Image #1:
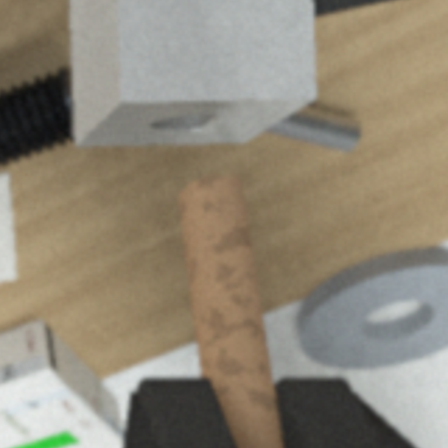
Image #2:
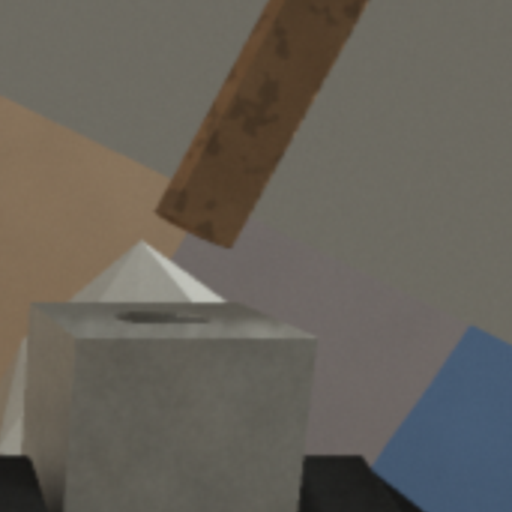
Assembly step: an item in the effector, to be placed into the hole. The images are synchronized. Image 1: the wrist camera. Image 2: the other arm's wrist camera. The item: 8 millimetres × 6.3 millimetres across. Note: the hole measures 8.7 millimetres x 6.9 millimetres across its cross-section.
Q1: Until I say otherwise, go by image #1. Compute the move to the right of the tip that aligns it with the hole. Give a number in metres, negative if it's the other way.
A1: -0.0026

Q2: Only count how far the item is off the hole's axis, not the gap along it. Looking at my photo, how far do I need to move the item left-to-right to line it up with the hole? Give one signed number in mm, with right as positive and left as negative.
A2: -2.6 mm

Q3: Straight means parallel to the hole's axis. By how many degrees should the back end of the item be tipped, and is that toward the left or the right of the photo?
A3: 5°, toward the left.

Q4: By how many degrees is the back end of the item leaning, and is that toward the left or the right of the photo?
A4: 5°, toward the right.

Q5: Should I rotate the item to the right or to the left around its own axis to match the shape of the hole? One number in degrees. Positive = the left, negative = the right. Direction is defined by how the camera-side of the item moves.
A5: +3

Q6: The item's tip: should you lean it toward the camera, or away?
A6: toward

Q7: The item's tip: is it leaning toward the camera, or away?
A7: away
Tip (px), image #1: x=213, y=195
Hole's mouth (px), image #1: x=187, y=124
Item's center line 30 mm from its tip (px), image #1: x=245, y=425
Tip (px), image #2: x=192, y=229
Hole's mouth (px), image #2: x=162, y=318
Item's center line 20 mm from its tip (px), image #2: x=302, y=30
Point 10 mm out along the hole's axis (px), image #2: x=171, y=214
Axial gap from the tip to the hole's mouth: 0.0087 m
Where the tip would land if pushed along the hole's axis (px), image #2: x=184, y=321
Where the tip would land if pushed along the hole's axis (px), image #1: x=210, y=120

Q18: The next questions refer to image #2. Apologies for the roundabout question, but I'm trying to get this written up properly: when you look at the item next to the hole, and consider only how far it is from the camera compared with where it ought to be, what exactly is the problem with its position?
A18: It's too close to the camera

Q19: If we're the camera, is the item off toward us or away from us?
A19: toward us
